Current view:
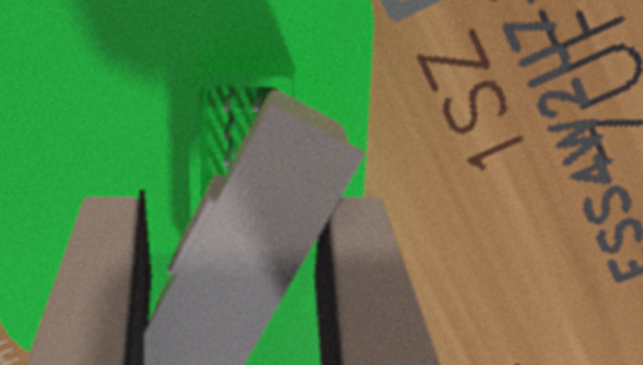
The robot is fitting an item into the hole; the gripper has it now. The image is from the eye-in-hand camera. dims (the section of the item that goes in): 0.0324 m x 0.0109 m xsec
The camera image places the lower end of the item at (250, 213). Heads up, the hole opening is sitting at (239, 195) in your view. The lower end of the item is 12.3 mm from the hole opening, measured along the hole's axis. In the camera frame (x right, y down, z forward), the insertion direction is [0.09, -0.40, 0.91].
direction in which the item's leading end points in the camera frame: [0.05, -0.21, 0.98]
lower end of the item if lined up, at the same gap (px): (231, 231)
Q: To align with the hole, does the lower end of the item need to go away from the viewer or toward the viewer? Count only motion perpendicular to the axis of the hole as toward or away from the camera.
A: away
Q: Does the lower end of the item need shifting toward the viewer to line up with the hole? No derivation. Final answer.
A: no
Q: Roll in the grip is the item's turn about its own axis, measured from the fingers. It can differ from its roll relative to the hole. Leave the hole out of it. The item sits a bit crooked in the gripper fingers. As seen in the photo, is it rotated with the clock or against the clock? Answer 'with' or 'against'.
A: with
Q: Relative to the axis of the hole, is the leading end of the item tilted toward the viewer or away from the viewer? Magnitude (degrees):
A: away, 12°
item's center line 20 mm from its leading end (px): (243, 253)
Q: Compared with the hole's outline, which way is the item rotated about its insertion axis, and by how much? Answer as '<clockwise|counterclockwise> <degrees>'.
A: clockwise 27
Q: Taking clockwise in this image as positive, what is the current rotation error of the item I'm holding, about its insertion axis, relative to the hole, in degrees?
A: +27°
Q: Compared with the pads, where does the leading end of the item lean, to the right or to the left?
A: right
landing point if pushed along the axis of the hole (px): (256, 178)
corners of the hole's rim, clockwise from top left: (199, 84), (281, 87), (276, 296), (201, 292)
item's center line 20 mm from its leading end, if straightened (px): (236, 286)
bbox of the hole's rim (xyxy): [199, 84, 281, 296]
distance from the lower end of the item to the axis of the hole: 3.7 mm
